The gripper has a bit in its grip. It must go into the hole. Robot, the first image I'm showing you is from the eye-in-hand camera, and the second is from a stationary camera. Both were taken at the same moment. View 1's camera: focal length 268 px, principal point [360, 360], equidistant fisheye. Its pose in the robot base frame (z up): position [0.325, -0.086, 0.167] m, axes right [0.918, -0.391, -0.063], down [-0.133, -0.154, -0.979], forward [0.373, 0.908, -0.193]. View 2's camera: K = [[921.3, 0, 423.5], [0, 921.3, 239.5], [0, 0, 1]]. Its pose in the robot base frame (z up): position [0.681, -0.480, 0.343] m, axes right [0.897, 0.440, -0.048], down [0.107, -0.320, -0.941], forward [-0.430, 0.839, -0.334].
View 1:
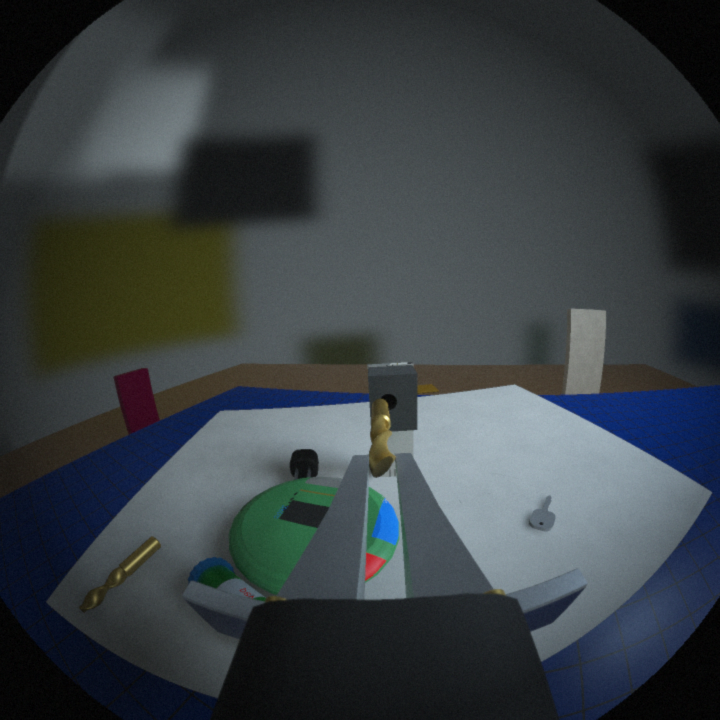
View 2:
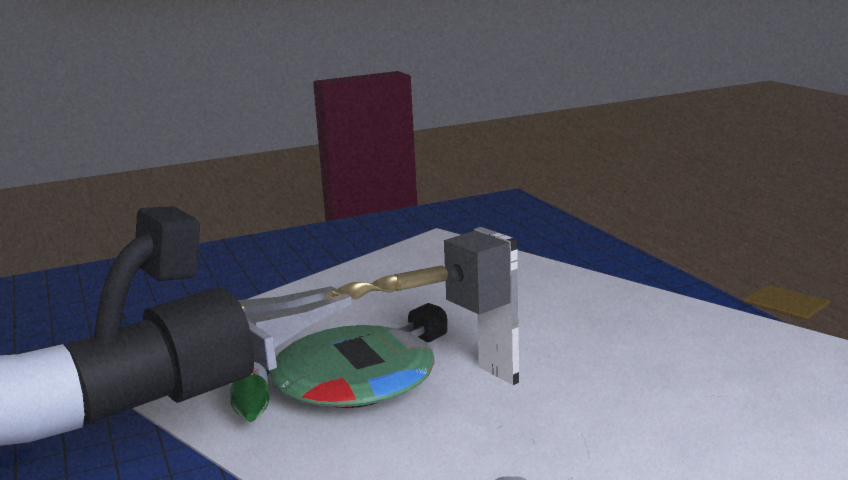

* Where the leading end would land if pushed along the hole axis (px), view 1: [379, 402]
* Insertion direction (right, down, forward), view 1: [0.06, -0.20, 0.98]
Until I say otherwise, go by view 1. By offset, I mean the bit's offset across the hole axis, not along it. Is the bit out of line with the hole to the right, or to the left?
left
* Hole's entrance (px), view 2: [457, 272]
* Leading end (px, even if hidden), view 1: [379, 406]
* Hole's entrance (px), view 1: [388, 402]
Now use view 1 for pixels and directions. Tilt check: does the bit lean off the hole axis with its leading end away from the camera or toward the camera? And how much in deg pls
6° away
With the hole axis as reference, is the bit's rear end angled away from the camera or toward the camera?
Toward
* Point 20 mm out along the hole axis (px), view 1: [389, 411]
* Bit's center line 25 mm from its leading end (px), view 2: [416, 278]
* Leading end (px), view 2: [443, 273]
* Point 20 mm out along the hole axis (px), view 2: [436, 280]
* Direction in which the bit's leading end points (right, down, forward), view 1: [0.06, -0.08, 0.99]
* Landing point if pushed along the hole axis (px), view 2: [451, 270]
